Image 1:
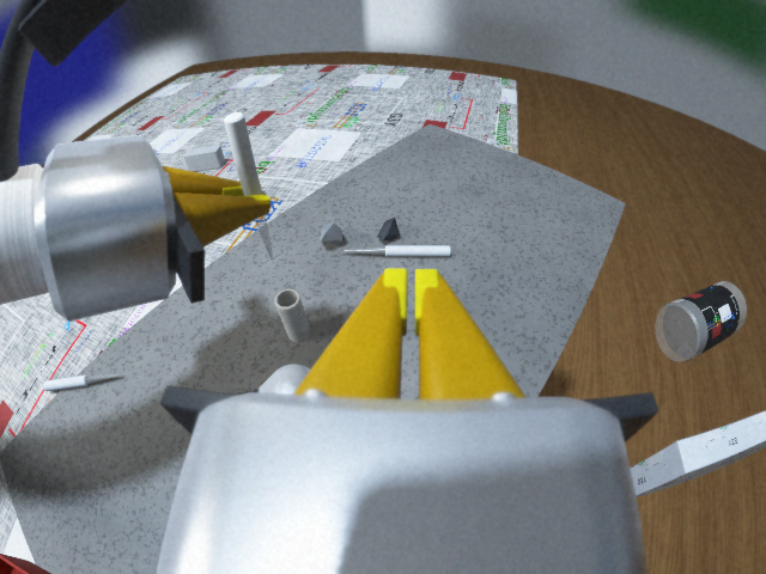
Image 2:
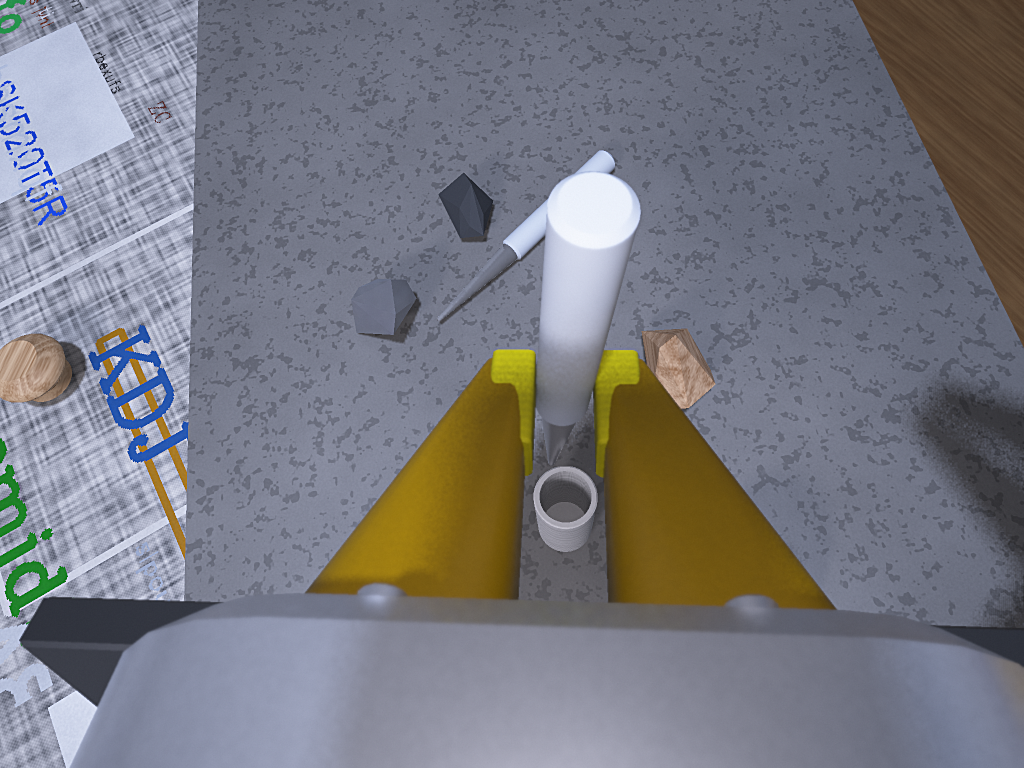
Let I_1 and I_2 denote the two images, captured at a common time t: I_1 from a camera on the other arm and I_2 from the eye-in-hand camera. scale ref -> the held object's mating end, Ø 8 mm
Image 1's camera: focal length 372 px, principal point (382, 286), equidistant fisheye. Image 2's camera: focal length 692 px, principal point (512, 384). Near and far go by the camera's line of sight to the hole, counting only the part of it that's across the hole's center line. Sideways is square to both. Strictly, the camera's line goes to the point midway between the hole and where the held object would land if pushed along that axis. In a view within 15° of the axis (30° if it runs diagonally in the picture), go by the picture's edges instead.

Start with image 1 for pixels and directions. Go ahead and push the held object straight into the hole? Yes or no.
No. Swing the held object's top 3° to the far side, pivoting on its bottom. Move the held object 3 mm to the near side. Then guide it straight in.
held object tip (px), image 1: (272, 259)
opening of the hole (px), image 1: (286, 298)
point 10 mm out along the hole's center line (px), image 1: (283, 289)
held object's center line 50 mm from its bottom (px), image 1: (253, 196)
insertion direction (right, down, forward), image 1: [0.03, 0.66, 0.75]
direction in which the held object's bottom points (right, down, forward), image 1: [-0.01, 0.62, 0.78]
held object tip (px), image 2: (551, 462)
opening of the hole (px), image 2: (565, 496)
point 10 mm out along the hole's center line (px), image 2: (565, 488)
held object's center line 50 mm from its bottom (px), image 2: (565, 380)
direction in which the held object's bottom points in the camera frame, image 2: [0.01, 0.38, 0.93]
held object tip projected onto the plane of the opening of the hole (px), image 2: (553, 496)
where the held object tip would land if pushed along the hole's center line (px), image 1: (284, 295)
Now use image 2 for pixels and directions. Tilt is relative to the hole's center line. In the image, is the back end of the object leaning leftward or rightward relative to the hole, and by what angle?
Rightward, 3°
